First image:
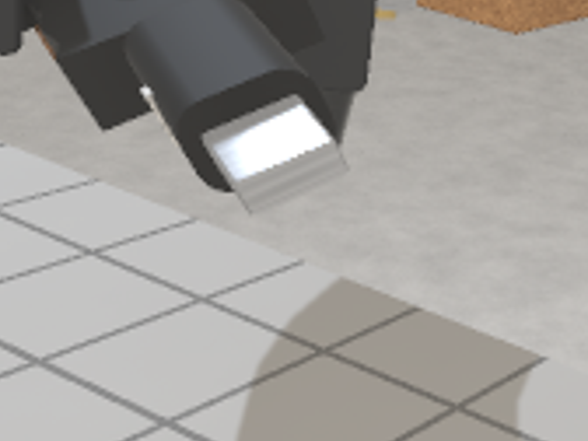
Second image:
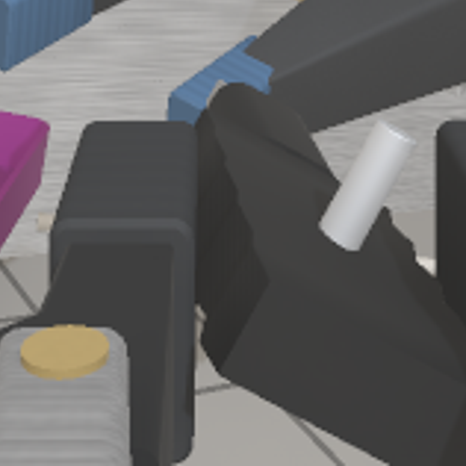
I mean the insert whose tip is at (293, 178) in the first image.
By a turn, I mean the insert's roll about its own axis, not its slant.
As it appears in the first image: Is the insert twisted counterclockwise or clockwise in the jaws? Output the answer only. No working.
Counterclockwise

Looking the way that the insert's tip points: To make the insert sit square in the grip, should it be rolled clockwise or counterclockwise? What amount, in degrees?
30.2 degrees counterclockwise

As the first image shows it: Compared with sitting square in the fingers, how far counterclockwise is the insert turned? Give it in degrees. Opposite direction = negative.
30.2

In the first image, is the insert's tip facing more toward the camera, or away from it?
Toward

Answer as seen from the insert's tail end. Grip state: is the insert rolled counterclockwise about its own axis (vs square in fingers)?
No
